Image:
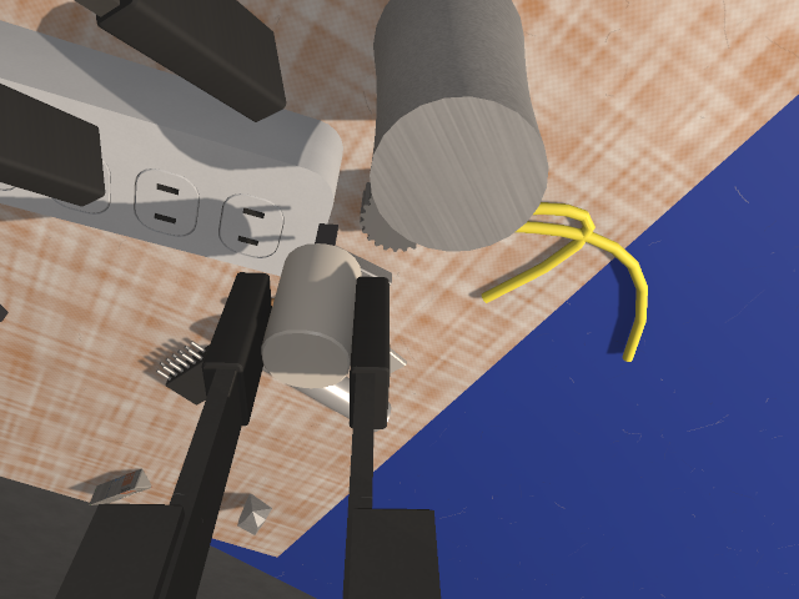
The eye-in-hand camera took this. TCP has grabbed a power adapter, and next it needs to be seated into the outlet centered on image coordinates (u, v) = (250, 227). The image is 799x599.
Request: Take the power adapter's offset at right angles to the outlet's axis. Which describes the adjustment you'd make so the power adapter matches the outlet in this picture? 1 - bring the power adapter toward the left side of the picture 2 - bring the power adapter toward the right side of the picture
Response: 1

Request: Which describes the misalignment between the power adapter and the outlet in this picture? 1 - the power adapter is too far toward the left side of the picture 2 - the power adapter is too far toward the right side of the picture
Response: 2

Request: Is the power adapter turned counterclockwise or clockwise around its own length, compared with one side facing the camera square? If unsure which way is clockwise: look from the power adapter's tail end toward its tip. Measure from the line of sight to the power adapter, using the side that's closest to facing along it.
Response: counterclockwise

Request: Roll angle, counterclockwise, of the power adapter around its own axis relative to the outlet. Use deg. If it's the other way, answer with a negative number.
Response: 15

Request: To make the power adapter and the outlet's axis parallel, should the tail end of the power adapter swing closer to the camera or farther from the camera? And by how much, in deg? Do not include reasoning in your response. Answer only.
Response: 2° closer

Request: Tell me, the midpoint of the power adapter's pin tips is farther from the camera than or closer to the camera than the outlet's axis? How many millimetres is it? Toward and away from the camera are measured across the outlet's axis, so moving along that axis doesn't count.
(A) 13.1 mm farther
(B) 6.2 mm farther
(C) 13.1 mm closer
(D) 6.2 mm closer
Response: C

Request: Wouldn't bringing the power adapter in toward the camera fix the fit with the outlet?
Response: No
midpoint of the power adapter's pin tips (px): x=329, y=240
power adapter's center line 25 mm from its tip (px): x=319, y=291
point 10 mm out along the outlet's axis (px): x=244, y=244
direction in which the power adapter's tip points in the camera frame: [0.04, -0.70, 0.72]
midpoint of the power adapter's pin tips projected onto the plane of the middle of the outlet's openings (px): x=333, y=219
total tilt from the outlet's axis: 2°
